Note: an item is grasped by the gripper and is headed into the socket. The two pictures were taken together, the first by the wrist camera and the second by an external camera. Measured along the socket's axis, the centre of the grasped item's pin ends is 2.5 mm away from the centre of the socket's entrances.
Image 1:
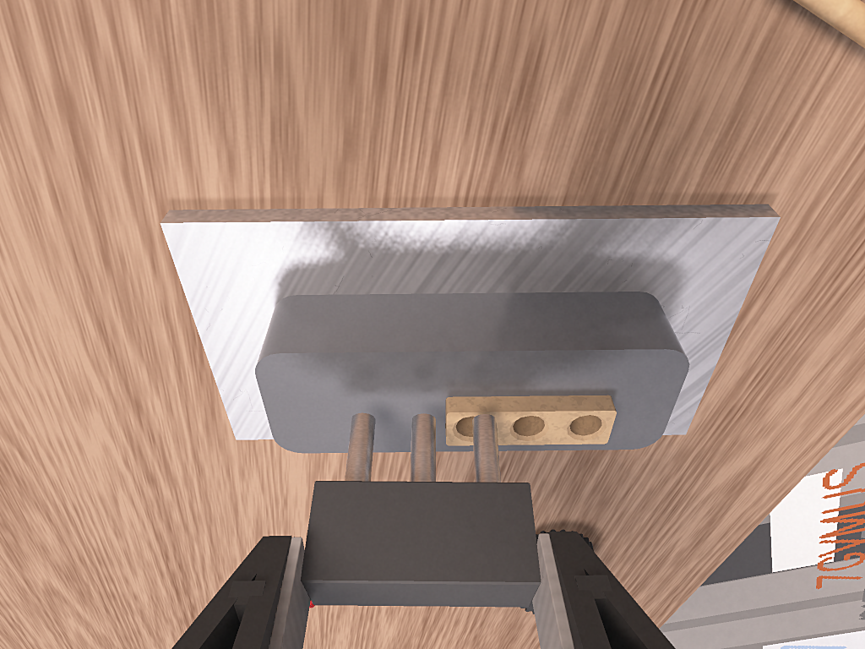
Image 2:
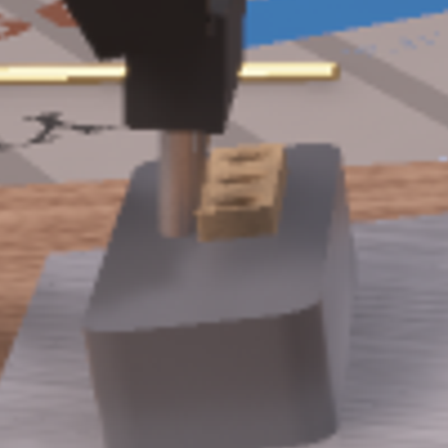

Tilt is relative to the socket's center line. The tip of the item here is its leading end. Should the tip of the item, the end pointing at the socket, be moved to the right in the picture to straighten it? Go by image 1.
No
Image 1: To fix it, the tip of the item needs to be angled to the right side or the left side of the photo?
It needs to be angled to the left side.
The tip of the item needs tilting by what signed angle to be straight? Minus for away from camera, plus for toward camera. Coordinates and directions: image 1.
-9°
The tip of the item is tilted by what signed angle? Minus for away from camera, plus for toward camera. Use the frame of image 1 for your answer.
+9°
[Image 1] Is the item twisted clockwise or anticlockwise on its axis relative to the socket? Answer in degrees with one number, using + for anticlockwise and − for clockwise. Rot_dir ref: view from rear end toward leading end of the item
-1
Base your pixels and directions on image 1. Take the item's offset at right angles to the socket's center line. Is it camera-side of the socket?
Yes.
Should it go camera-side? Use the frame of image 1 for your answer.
No.
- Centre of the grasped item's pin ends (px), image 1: x=423, y=419
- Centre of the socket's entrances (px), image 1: x=529, y=428
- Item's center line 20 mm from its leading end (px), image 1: x=422, y=518
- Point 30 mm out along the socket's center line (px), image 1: x=554, y=567
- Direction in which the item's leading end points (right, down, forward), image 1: [0.01, -0.76, 0.65]
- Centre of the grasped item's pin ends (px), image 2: x=183, y=206
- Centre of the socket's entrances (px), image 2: x=241, y=176
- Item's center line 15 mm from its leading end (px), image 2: x=185, y=102
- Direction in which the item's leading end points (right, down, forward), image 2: [-0.11, 0.93, 0.34]
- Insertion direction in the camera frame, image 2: [0.06, 0.93, 0.35]
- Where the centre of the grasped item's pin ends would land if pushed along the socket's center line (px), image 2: x=186, y=223
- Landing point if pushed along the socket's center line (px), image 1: x=423, y=410
